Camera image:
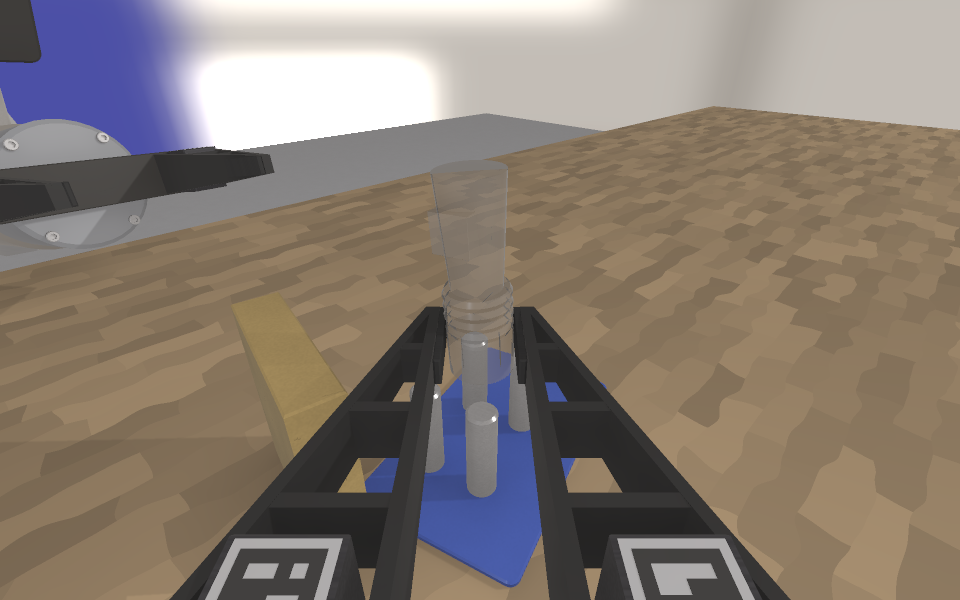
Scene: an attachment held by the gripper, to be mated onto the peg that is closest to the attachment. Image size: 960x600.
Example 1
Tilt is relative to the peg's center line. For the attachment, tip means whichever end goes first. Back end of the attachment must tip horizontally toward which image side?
Right
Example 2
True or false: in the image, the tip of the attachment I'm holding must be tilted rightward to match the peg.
False
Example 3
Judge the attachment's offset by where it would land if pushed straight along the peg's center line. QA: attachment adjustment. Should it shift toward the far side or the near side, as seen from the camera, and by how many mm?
Far side, 3.5 mm
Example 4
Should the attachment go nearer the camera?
No
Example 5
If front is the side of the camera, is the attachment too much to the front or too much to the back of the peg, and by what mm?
Too much to the front, 3.5 mm.
